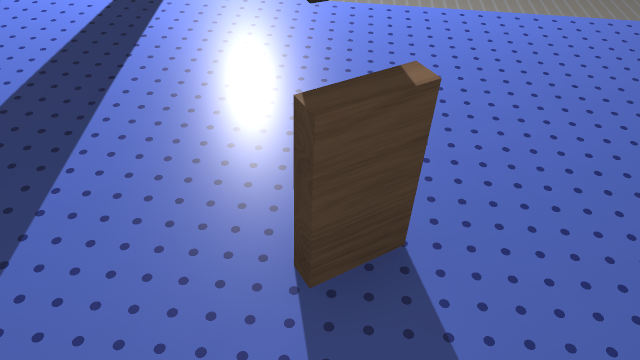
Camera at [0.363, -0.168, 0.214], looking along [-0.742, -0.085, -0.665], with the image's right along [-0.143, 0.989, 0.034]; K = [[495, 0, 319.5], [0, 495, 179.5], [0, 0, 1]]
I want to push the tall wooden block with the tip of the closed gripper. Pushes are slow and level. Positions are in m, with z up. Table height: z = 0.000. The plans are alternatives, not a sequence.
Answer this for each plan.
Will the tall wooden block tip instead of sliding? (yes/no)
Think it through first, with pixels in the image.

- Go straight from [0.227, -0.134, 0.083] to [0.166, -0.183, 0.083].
Center of mass: [358, 183]
Path: [448, 213] to [338, 109]
The push is 0.083 m up, and the edge of the base is 0.009 m past the center of mass.
Tipping takes table friction over about 0.1, and most tables have more.
Answer: yes

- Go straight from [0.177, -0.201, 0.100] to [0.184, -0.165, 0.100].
Center of mass: [358, 183]
Path: [296, 84] to [379, 103]
The push is 0.100 m up, and the edge of the base is 0.010 m past the center of mass.
Tipping takes table friction over about 0.1, and most tables have more.
Answer: yes
